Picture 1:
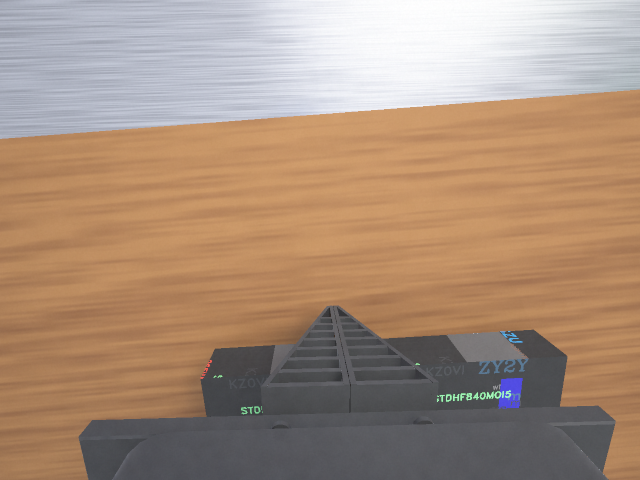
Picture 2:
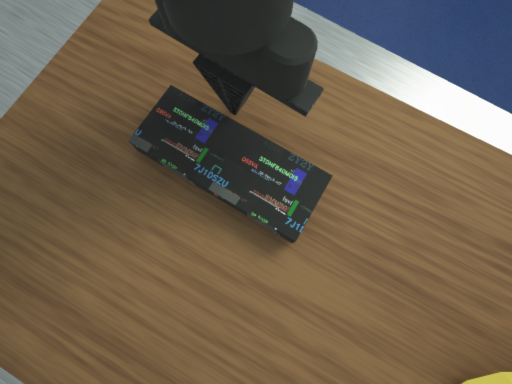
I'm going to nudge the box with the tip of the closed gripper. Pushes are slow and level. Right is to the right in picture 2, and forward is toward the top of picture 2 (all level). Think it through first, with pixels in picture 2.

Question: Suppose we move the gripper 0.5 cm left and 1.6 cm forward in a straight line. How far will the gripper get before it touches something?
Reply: Path of the gripper's tip: (238, 107) to (233, 91)
Height above the table: 1.3 cm to 1.3 cm
Nothing is in the way.
Answer: All the way
